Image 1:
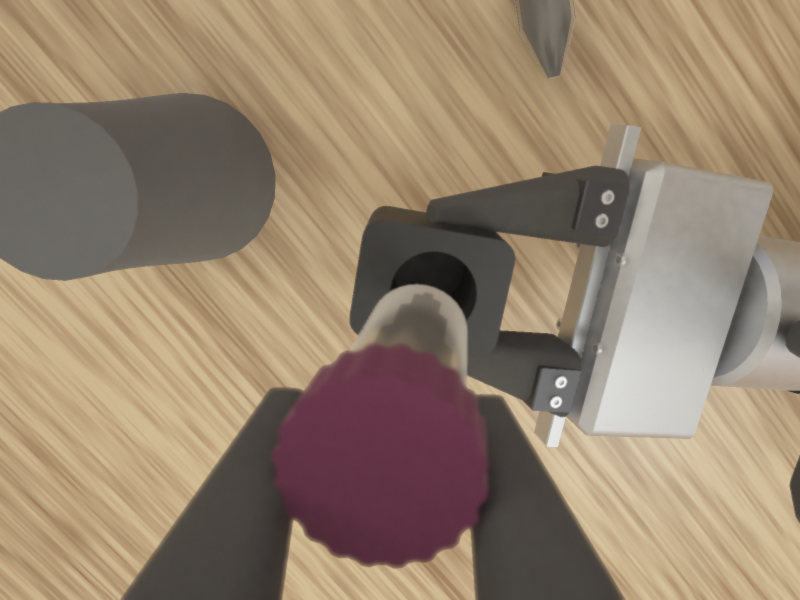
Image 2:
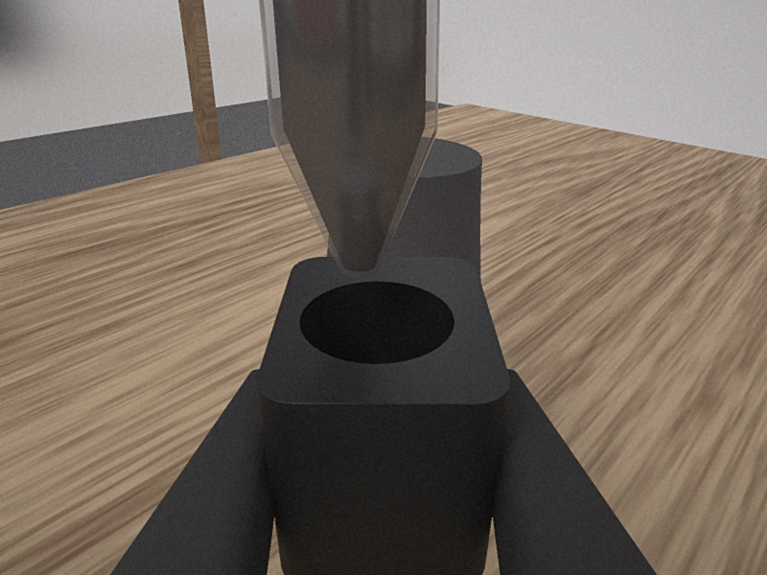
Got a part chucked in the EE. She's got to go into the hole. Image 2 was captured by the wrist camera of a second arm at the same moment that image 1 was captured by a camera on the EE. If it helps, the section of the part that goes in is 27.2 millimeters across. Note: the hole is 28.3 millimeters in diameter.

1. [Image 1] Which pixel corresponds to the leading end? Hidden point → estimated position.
[423, 309]
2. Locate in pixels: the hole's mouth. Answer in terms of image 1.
[433, 294]
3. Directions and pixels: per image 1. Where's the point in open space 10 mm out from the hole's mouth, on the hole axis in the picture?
[434, 302]
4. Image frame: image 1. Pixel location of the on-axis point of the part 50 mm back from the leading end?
[408, 366]
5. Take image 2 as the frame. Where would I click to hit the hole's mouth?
[377, 317]
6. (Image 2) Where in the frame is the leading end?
[359, 270]
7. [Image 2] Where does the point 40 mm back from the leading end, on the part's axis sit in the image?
[351, 27]
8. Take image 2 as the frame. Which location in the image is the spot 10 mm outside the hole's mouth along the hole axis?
[376, 269]
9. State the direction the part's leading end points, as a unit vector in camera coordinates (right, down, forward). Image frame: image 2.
[0.02, 0.92, 0.39]
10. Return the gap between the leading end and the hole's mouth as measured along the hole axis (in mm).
8 mm
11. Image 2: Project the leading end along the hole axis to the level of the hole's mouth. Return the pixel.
[360, 309]
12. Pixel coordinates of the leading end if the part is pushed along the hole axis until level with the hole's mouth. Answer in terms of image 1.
[423, 302]
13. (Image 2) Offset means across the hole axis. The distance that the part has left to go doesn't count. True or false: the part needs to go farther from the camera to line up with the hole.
False
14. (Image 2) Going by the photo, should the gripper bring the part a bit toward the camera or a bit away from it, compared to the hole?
A bit toward the camera, 3 mm.
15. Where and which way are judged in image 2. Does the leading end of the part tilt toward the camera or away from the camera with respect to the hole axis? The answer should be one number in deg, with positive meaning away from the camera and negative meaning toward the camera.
-6
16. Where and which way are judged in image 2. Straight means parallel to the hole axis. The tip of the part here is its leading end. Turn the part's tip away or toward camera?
away
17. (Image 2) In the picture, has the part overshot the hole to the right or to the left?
It has overshot to the left.
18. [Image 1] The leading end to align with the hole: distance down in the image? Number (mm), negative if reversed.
-3
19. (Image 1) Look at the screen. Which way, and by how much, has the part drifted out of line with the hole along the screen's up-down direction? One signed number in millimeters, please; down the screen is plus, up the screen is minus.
+3 mm
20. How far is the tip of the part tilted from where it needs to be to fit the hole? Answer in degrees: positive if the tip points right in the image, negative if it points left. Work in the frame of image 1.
+6°
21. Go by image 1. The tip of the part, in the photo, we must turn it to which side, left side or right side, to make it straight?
left
